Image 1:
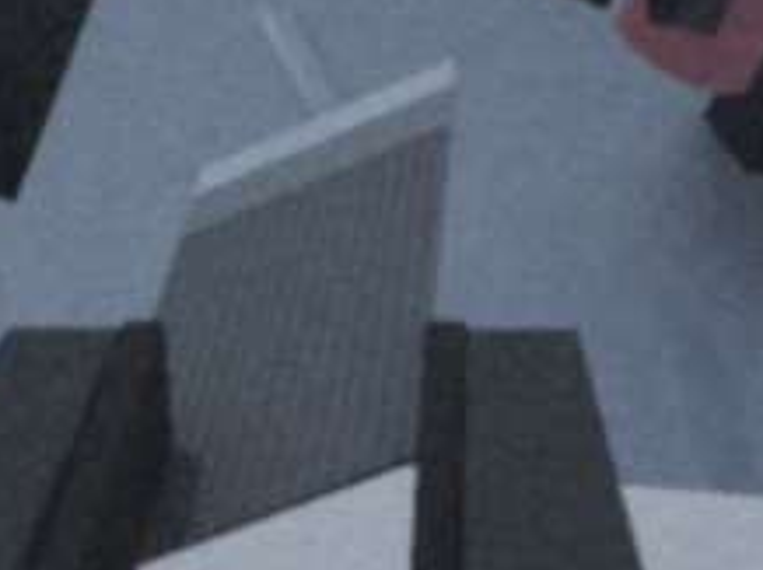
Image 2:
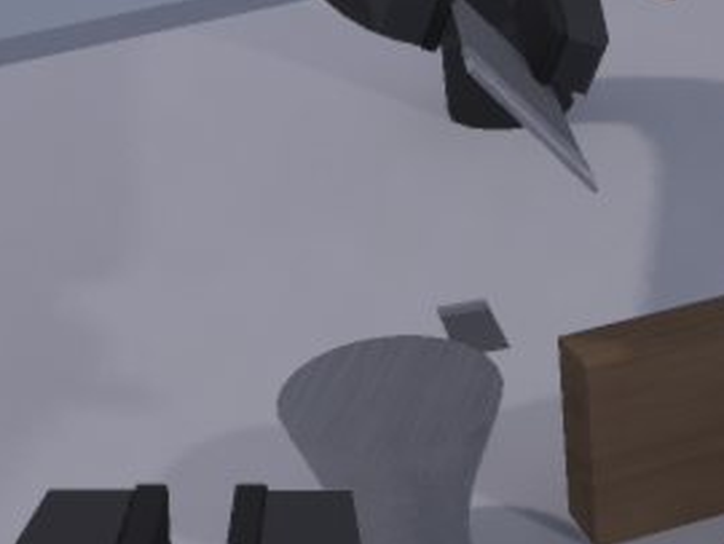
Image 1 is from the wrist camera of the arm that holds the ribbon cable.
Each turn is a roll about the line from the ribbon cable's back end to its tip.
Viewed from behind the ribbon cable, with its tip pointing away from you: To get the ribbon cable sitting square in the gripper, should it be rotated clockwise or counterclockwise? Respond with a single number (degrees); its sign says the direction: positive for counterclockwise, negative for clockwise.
-27

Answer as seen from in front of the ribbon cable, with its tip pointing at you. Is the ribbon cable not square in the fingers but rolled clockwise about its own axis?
Yes

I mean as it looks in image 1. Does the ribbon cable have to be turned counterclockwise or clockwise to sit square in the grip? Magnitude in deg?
27° clockwise

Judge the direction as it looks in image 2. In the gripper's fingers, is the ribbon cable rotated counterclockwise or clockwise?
Clockwise
